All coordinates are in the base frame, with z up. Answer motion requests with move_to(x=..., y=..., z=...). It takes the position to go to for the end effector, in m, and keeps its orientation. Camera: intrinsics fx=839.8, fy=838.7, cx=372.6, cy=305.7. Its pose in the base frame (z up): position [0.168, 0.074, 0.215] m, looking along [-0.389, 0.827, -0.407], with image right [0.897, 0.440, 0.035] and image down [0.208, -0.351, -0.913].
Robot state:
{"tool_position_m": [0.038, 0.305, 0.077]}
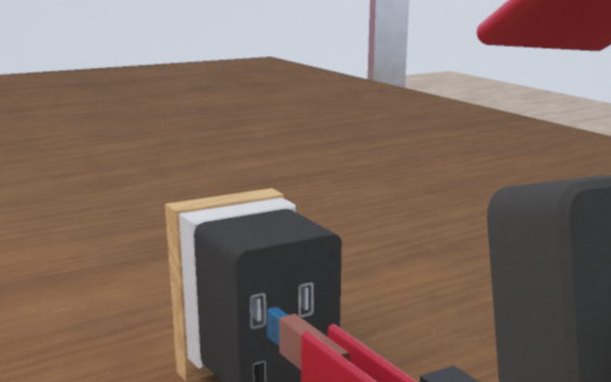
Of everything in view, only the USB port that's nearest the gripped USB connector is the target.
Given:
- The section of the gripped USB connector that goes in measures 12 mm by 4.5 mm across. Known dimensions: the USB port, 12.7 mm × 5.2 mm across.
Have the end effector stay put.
move_to(x=0.038, y=0.305, z=0.077)
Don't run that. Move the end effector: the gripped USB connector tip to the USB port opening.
move_to(x=0.028, y=0.310, z=0.077)
